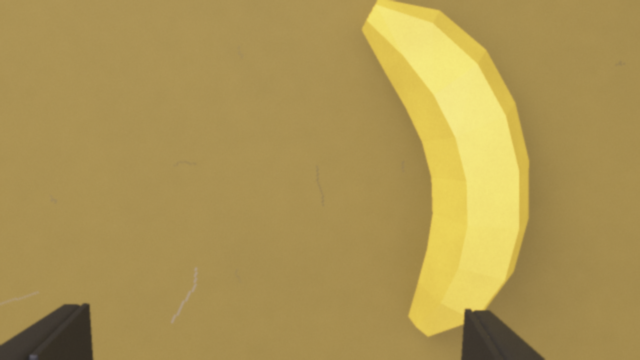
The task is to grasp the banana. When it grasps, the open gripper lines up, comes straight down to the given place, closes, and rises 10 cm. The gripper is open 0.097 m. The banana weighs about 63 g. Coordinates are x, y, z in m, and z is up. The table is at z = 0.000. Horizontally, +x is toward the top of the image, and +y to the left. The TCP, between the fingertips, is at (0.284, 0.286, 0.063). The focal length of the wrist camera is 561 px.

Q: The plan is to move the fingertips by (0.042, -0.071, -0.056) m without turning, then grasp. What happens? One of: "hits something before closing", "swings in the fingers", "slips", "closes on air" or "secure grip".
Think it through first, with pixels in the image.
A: Open fingertips: (352, 145) and (631, 149)
Their height above the table: 0.006 m
Way in: clear.
The fingers overlap it by 0.022 m from their tips.
Width at the pads: 0.035 m
Once gripped, the pads press on it head-on.
Weight: about 63 g
Center of mass: (461, 171), 0.007 m horizontally from the middle of where it's gripped
The pads can hold that.
Answer: secure grip

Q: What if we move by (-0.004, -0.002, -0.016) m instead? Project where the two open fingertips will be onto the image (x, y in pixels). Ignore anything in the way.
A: (121, 320) and (453, 325)

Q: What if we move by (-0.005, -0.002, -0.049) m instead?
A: (154, 281) and (432, 285)

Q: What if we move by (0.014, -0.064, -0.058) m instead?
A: (331, 221) and (600, 225)
